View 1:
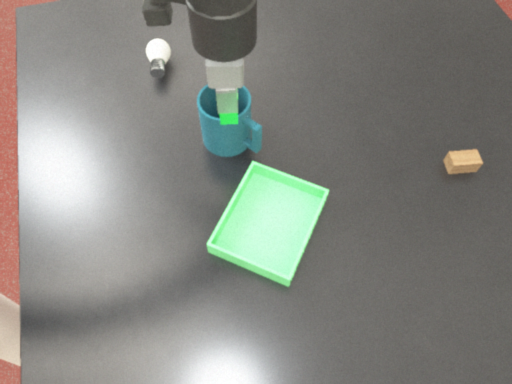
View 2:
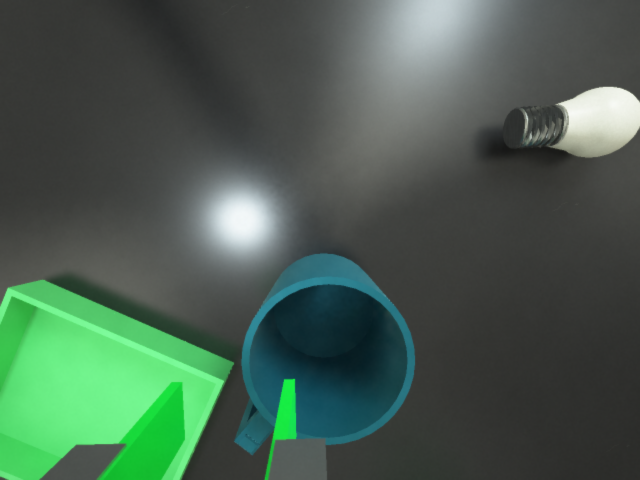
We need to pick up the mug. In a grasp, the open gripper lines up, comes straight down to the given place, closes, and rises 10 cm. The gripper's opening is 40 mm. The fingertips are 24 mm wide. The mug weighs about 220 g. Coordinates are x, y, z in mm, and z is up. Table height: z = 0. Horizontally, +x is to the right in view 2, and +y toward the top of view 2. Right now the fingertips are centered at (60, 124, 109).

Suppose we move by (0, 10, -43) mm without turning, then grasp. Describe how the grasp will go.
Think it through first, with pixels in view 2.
Open fingertips: (217, 343) and (293, 341)
Their height above the table: 66 mm
Way in: clear.
The fingers overlap it by 23 mm from their tips.
Width at the pads: 5 mm
Once gripped, the pads press on it about 10° from head-on.
Weight: about 220 g
Center of mass: (319, 332), 34 mm horizontally from the middle of where it's gripped
The pads can hold that.
Answer: It's held firmly, and lifts cleanly.

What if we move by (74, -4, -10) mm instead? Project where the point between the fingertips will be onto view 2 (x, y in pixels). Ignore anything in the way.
(412, 402)

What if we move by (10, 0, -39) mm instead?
(273, 363)
